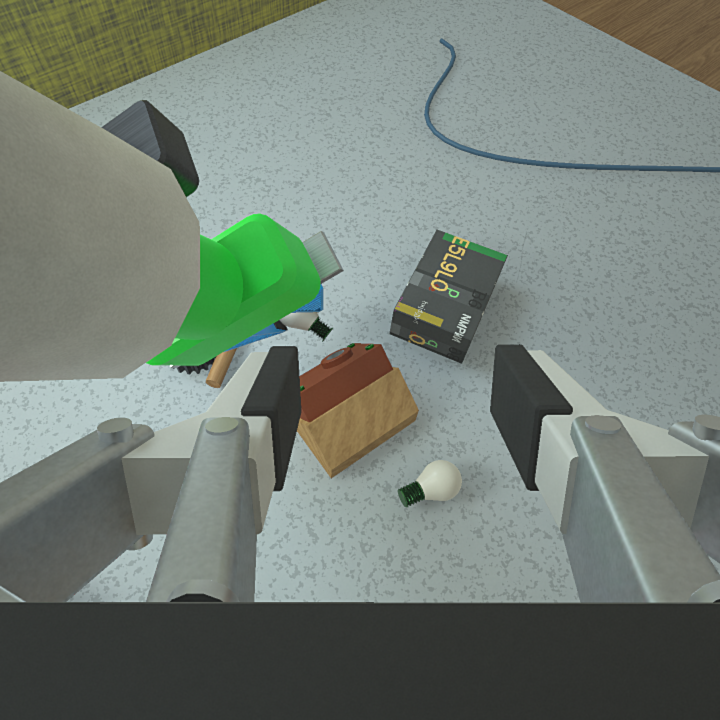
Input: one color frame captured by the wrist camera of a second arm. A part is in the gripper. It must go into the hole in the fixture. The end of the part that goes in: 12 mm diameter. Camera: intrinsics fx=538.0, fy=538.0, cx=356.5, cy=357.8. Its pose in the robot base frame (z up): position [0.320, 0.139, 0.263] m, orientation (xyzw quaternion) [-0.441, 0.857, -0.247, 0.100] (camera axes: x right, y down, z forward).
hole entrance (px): (335, 354)
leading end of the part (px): (328, 335)
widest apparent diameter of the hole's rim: 20 px
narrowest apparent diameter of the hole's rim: 4 px
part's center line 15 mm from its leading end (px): (309, 320)
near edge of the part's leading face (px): (327, 335)
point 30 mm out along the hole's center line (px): (313, 312)
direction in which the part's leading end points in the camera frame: [0.79, 0.61, 0.06]
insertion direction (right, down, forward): [0.43, 0.87, 0.23]
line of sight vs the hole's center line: 78°
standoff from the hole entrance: 11.9 mm
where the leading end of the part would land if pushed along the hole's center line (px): (336, 351)
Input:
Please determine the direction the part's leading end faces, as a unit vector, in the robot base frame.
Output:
[-0.87, -0.36, -0.33]
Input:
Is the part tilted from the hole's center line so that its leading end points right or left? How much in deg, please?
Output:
26° right
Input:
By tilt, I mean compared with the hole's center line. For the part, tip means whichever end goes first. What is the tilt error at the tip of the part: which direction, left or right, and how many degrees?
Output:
Right, 26°
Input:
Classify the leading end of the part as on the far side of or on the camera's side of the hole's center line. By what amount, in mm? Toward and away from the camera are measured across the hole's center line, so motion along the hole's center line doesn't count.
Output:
Hard to tell from this view: somewhere between 5.0 mm to the far side and 18.0 mm to the far side. A closer look or another angle would help.
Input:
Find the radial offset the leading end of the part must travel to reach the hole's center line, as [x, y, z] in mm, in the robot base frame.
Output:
[-4.1, 4.0, 5.2]
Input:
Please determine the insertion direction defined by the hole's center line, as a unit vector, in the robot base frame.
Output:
[-0.78, 0.00, -0.63]
